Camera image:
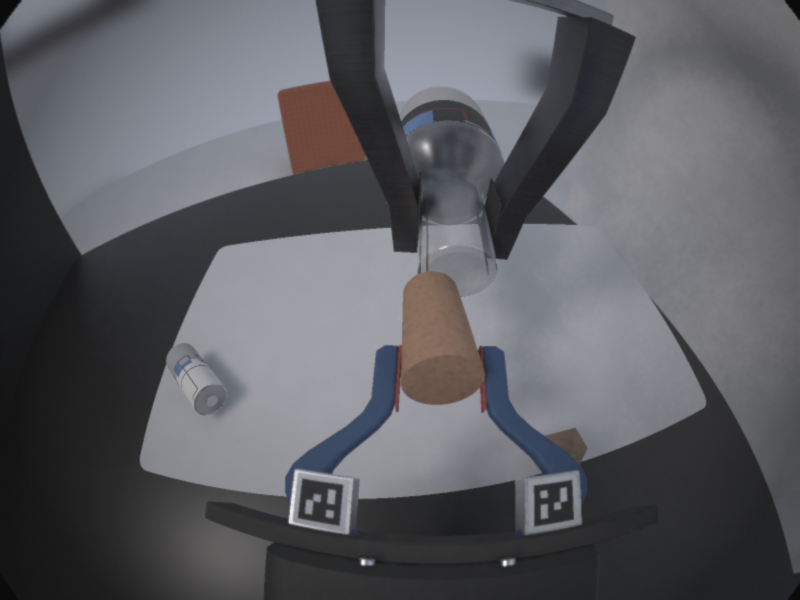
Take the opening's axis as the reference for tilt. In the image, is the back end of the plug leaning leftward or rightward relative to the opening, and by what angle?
Rightward, 6.2°
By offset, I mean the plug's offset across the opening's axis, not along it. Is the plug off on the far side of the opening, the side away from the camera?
Yes
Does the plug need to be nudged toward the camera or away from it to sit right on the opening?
Toward it
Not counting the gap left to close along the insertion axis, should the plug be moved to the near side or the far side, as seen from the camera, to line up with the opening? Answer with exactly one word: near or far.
near
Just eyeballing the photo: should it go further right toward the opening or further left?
It should go further right.
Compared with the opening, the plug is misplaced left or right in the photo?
Left
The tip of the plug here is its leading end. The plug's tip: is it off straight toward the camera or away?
Away, by 15.7°.
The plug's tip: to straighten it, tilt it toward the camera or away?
Toward, by 15.7°.
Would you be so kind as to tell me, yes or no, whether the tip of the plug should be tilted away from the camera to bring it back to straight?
No
